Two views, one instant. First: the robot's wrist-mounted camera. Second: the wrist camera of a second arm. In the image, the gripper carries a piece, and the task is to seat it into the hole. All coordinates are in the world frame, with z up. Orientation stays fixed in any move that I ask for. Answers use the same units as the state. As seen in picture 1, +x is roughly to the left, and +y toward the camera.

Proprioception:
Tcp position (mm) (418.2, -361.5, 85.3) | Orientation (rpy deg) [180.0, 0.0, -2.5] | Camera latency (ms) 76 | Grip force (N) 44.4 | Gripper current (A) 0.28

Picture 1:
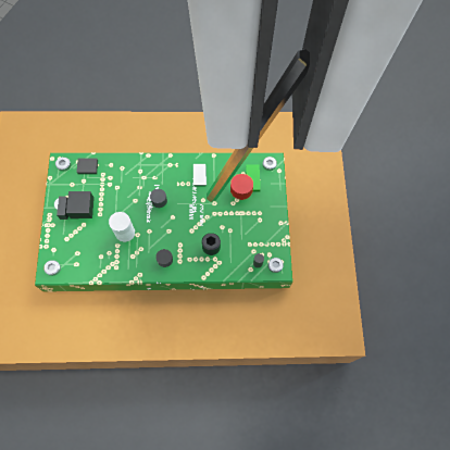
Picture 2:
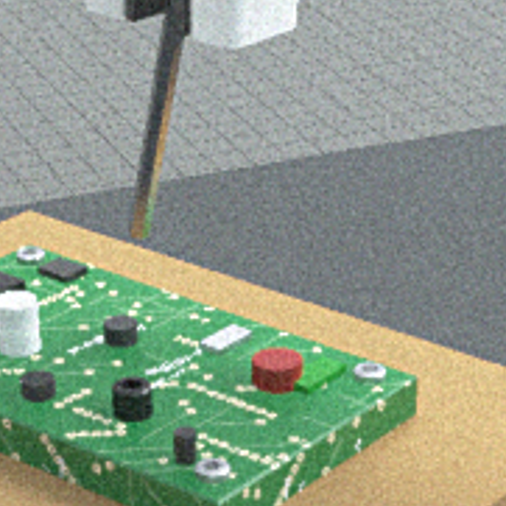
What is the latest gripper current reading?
0.28 A
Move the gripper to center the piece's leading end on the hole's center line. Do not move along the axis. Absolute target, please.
(418.7, -359.4, 85.3)
